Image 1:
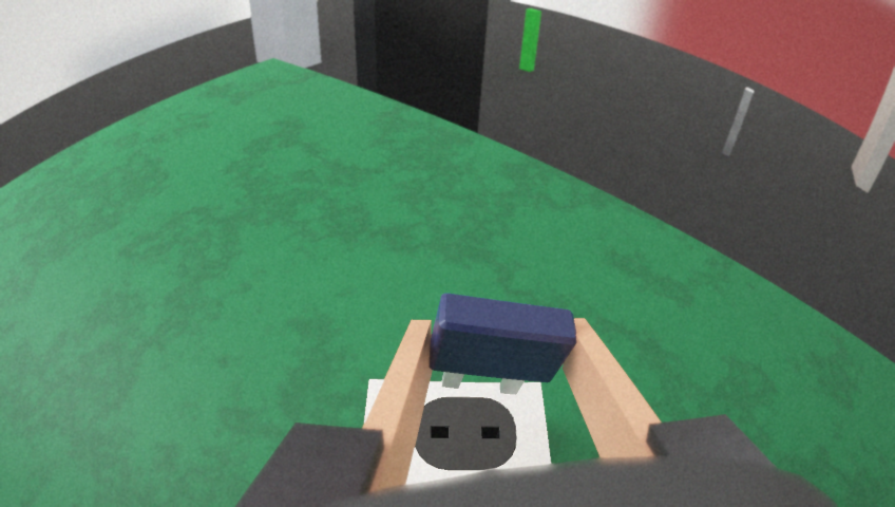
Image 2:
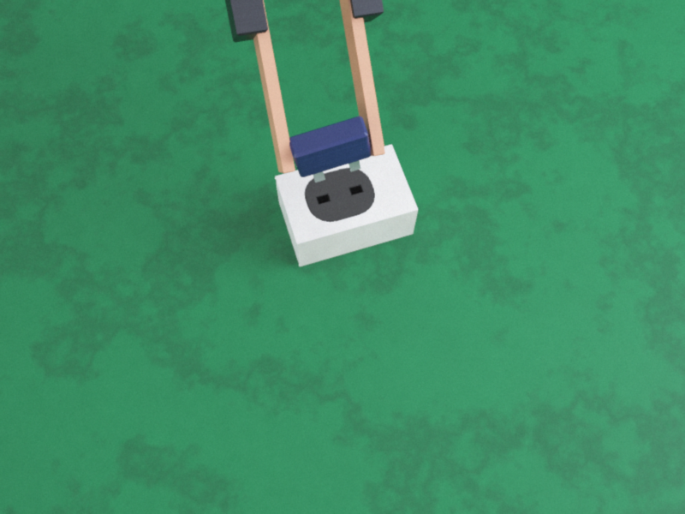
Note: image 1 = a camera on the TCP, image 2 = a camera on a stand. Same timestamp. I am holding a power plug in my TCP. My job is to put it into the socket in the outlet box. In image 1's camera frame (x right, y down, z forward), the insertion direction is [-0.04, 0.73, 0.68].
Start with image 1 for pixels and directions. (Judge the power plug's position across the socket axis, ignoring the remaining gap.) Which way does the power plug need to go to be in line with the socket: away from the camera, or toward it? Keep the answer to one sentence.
It needs to go toward the camera.
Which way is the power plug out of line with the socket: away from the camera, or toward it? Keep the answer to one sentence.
It is out of line away from the camera.
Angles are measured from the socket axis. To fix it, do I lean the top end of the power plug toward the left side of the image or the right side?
Left side
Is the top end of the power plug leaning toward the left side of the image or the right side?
Right side
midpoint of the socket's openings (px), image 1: [465, 432]
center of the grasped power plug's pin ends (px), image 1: [479, 387]
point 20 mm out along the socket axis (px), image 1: [469, 411]
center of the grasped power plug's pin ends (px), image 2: [337, 173]
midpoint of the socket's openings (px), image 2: [339, 194]
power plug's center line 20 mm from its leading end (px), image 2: [332, 156]
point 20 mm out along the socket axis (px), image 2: [339, 178]
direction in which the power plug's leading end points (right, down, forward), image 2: [0.12, 0.37, 0.92]
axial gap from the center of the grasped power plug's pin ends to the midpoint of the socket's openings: 0.034 m
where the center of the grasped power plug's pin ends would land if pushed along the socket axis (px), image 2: [337, 199]
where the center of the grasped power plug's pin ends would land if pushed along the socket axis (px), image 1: [471, 425]
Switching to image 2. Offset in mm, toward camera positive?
4 mm
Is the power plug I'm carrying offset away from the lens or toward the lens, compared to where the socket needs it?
It's offset toward the lens.
